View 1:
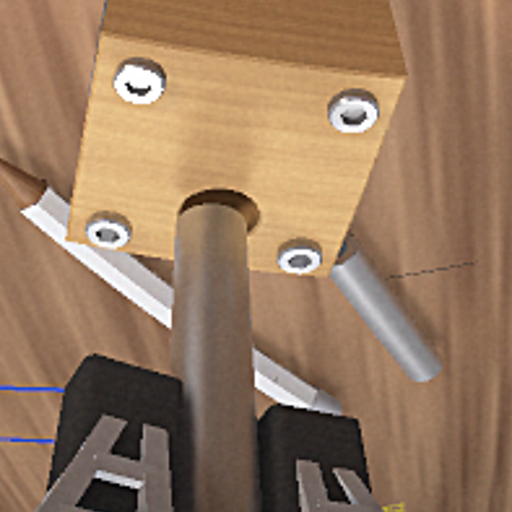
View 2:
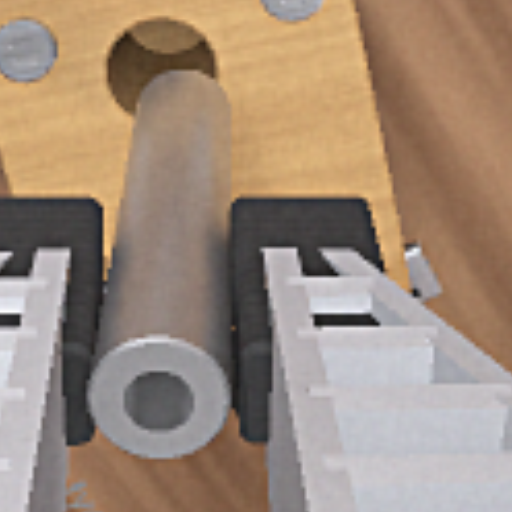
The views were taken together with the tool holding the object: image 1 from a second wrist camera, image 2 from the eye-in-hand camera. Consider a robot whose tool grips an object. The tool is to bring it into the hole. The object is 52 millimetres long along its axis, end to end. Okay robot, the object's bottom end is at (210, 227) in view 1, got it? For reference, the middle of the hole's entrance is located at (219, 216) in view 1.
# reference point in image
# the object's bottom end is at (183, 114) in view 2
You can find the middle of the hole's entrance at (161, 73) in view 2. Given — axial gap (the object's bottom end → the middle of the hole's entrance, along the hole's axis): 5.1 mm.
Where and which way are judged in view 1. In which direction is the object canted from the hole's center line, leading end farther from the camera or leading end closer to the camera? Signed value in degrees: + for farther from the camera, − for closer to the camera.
2

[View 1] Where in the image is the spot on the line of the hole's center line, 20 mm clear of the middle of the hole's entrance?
(215, 331)

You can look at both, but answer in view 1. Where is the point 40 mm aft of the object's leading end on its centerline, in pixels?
(212, 490)

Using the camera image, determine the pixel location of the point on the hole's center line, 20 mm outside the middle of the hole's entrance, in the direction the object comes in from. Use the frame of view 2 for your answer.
(154, 139)

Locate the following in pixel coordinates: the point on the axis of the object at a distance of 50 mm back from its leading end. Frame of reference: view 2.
(159, 389)

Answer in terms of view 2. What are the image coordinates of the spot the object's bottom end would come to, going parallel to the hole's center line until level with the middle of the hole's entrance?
(184, 98)

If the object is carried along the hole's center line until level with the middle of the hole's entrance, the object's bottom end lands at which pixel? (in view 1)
(212, 200)
